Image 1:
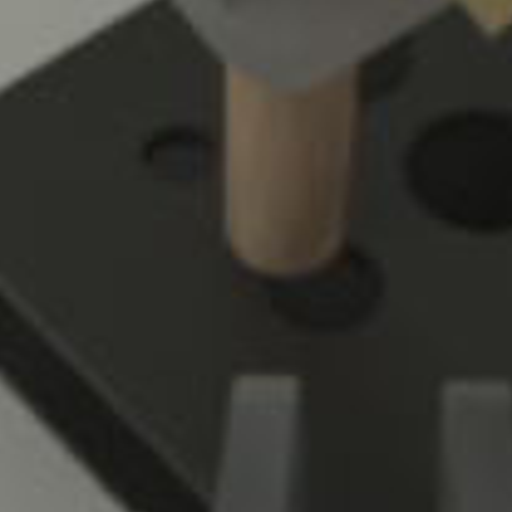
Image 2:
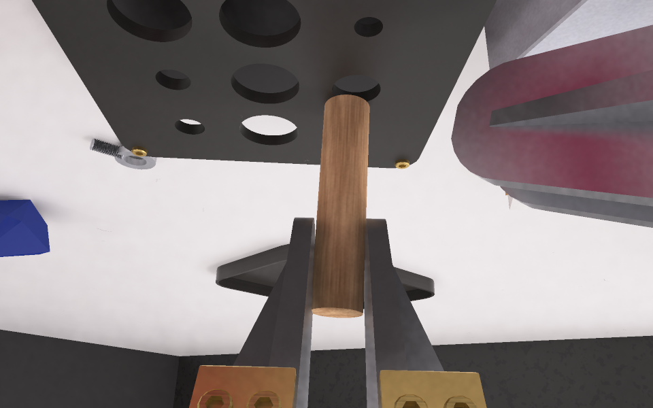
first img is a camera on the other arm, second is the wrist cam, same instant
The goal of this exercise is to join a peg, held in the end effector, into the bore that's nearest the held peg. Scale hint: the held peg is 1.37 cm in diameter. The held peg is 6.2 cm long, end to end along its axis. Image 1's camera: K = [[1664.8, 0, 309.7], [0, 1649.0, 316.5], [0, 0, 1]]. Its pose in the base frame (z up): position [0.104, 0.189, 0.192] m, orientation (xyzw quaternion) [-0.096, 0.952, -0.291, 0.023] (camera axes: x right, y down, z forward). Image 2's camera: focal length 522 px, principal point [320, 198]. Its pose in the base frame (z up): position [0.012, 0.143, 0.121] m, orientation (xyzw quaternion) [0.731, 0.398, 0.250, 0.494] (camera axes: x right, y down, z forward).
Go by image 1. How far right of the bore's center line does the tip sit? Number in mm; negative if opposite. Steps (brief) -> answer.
Tip at [285, 229], bore at [324, 285]
Gap along the axis ≈ 0.4 mm
Pushed straight in, it lands at [285, 231]
Its miss has a component of 40.2 px left
Scale that way ≈ 8.49 px/mm
Offset = 40.2 / 8.49 = 4.7 mm
Answer: -4.7

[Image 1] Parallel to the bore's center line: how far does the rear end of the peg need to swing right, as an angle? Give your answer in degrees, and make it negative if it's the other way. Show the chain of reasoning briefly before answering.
Tip at [285, 229]
20 mm back along its center line: [289, 116]
If it were straight, that would be at [285, 119]
The difference has a component of 4.5 px right
At about 9.17 px/mm, that's 4.5 / 9.17 = 0.5 mm
Its rear end leans asin(0.5 / 20) = 1° that way, so its tip points left
Answer: -1

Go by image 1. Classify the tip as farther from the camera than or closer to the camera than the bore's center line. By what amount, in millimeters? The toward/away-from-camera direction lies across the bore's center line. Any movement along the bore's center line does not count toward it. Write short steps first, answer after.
Image 1: tip at [285, 229], bore at [324, 285]
Image 2: tip at [347, 107], bore at [356, 89]
Let g be the gap along the axis, d the offset away from image 1's camera, and s the offset to the right in image 1
s ≈ -4.7 mm
In image 1 it looks 6.5 mm out along the axis: 0.57 g + 0.82 d + 0.02 s = 6.5
In image 2 it looks 5.3 mm out along the axis: 0.82 g + 0.37 d - 0.43 s = 5.3
Solving: g = 0.5 mm, d = 7.7 mm
Answer: 7.7 mm farther

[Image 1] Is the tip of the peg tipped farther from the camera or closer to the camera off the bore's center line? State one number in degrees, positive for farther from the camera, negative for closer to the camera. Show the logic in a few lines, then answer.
Tip at [285, 229]
20 mm back along its center line: [289, 116]
If it were straight, that would be at [285, 119]
The difference has a component of 3.8 px farther from the camera
At about 6.93 px/mm, that's 3.8 / 6.93 = 0.5 mm
Its rear end leans asin(0.5 / 20) = 1° that way, so its tip points closer to the camera
Answer: -1

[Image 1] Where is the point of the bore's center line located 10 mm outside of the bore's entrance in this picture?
[326, 234]

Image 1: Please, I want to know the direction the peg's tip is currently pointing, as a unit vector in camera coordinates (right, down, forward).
[-0.04, 0.58, 0.81]

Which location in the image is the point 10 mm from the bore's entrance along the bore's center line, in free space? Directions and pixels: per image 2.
[356, 119]

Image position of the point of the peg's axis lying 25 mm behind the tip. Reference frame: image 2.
[343, 181]

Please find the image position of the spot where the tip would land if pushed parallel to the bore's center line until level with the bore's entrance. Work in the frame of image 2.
[347, 106]
